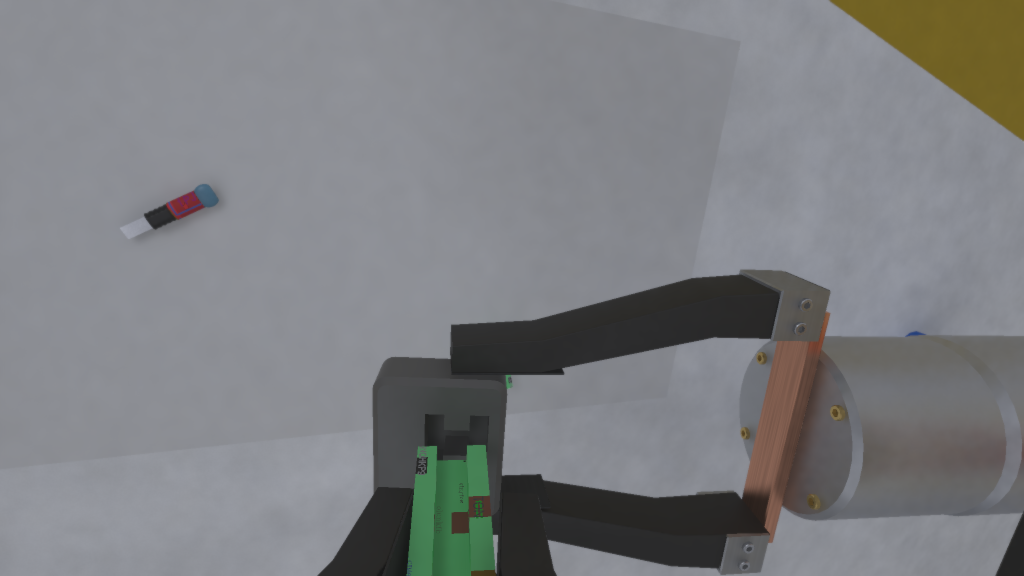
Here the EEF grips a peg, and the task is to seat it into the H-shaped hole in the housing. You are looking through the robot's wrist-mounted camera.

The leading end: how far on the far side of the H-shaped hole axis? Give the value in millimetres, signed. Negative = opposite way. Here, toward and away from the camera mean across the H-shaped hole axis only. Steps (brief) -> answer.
Leading end at (451, 469), H-shaped hole at (456, 443)
Gap along the axis ≈ 10.8 mm
Pushed straight in, it lands at (453, 447)
Its miss has a component of 4.6 px further from the camera
Scale that way ≈ 2.82 px/mm
Offset = 4.6 / 2.82 = 1.6 mm
Answer: +1.6
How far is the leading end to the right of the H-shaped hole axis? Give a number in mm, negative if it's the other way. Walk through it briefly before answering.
Leading end at (451, 469), H-shaped hole at (456, 443)
Gap along the axis ≈ 10.8 mm
Pushed straight in, it lands at (453, 447)
Its miss has a component of 1.8 px to the left
Scale that way ≈ 3.25 px/mm
Offset = 1.8 / 3.25 = 0.6 mm
Answer: -0.6
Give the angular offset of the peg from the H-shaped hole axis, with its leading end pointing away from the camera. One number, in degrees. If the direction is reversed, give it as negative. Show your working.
If it were straight, the peg would be seen about 36° from end-on
It's seen about 44° from end-on
Its tail end leans 44 - 36 = 8° further from the camera, so its leading end points nearer to the camera
Answer: -8
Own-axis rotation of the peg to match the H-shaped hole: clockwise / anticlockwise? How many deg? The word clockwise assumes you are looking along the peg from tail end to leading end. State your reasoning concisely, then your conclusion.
Across its leading end, its midline runs from (421, 470) to (481, 468)
Matched to the H-shaped hole, that would run from (421, 469) to (481, 468)
So it's rolled about 1° anticlockwise
Answer: 1 degree clockwise
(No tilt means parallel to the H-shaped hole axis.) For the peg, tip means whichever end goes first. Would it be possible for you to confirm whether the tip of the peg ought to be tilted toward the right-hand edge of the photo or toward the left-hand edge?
It ought to be tilted toward the right-hand edge.
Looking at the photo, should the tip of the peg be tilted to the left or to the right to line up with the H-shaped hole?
To the right.
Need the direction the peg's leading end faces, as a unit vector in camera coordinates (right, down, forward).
[-0.10, -0.42, 0.90]
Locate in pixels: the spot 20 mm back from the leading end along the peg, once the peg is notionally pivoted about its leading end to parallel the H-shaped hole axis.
(446, 518)
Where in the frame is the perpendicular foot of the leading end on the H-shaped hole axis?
(454, 464)
